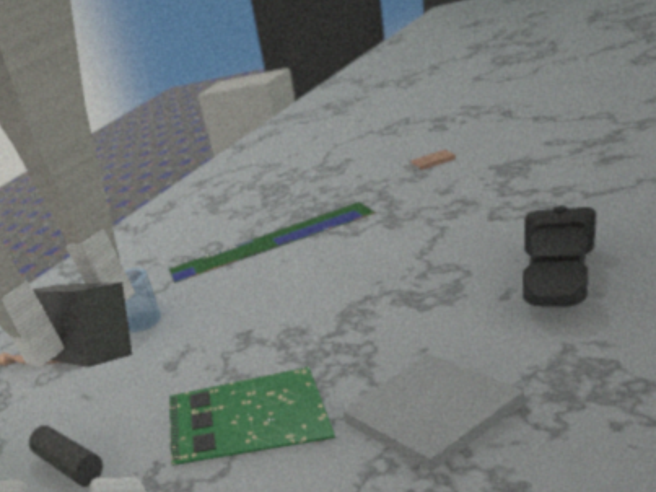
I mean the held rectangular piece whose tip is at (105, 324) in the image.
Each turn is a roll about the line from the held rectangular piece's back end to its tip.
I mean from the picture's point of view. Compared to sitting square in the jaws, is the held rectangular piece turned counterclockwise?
No
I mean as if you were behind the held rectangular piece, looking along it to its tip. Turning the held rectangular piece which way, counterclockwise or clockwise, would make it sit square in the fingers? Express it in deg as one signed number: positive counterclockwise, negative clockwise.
-22
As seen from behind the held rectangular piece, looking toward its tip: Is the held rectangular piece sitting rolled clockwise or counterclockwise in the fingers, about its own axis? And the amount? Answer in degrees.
Counterclockwise, 22°
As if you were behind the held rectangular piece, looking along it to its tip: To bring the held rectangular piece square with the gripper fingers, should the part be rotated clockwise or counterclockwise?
Clockwise
